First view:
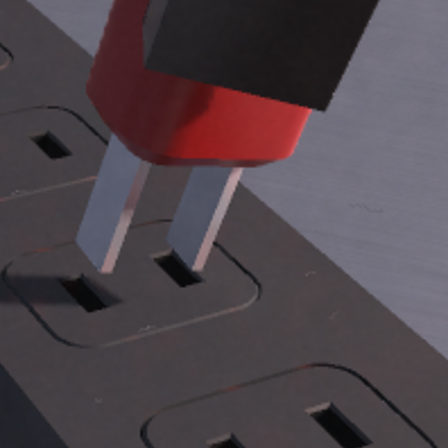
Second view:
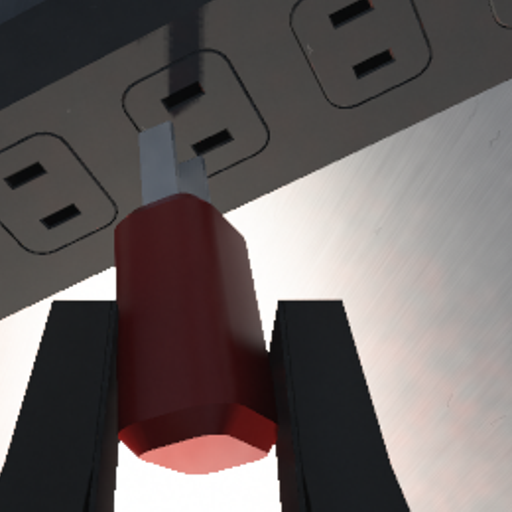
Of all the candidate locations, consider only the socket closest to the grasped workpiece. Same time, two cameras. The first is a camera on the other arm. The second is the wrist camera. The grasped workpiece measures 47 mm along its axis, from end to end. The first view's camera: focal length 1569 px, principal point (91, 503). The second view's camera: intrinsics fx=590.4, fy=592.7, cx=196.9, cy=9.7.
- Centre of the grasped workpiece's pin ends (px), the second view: (172, 145)
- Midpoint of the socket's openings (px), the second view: (198, 120)
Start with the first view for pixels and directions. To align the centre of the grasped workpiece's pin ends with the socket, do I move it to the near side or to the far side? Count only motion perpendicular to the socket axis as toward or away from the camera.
Far side
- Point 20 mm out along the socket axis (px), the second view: (211, 191)
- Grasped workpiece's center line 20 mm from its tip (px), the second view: (183, 248)
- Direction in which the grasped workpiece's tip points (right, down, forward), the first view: [-0.30, 0.74, 0.61]
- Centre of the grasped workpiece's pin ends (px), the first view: (138, 258)
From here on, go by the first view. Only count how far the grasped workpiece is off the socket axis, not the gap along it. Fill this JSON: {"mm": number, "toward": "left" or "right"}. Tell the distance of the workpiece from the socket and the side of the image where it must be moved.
{"mm": 0.8, "toward": "left"}
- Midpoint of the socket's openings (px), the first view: (130, 280)
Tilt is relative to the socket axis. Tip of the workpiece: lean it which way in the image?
Right
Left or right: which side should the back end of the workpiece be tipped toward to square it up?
Left
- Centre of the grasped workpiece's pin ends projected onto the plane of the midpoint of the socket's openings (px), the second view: (170, 124)
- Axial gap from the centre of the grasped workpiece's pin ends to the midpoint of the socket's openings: 0.0065 m
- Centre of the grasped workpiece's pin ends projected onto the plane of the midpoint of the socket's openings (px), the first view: (136, 305)
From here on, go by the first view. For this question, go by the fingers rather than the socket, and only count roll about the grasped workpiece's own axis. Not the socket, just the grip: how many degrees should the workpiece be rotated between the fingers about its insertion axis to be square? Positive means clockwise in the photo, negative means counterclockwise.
26°
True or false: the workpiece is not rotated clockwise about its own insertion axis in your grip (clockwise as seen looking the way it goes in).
True
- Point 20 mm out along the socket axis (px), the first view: (137, 129)
